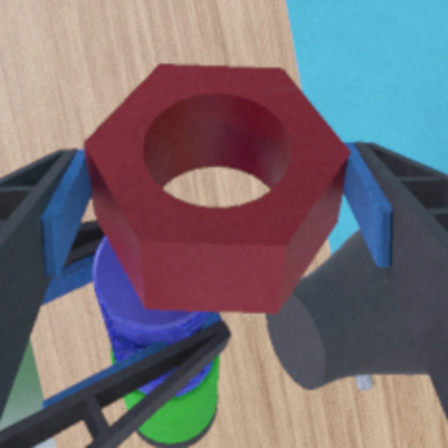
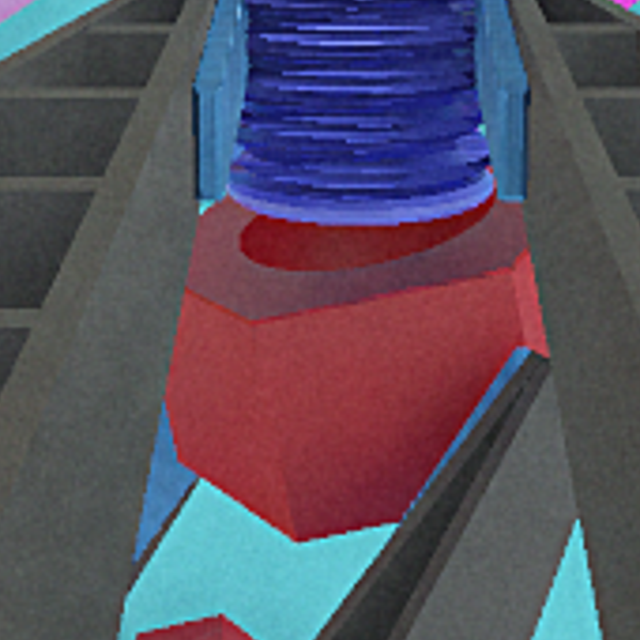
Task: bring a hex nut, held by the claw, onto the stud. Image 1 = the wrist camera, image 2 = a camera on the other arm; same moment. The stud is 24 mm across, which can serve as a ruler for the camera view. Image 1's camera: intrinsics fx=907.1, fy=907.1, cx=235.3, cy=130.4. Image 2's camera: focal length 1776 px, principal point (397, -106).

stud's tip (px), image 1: (155, 267)
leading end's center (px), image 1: (215, 219)
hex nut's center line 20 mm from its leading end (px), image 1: (217, 148)
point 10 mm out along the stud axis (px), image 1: (153, 247)
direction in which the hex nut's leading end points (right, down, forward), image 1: [-0.03, 0.66, 0.75]
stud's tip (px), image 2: (360, 192)
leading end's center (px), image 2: (366, 215)
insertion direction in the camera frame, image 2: [0.00, -1.00, -0.07]
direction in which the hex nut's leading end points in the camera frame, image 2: [-0.18, -0.97, -0.18]
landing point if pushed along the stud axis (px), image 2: (367, 158)
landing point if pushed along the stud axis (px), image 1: (215, 231)
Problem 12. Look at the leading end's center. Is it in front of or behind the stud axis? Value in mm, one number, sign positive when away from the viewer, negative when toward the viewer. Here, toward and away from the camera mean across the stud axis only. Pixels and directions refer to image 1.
+6.6
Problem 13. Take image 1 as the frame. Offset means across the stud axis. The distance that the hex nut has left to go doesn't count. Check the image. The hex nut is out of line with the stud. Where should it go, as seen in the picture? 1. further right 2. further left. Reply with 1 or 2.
2
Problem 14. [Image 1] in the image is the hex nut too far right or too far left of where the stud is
too far right
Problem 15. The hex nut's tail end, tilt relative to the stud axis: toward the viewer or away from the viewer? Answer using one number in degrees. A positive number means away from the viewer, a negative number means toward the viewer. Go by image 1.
+12
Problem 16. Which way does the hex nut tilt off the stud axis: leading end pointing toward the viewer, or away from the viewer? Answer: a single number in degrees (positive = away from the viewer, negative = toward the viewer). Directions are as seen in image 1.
-12
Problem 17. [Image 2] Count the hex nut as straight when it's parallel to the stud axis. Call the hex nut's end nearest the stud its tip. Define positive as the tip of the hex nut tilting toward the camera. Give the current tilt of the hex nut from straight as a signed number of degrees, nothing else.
6
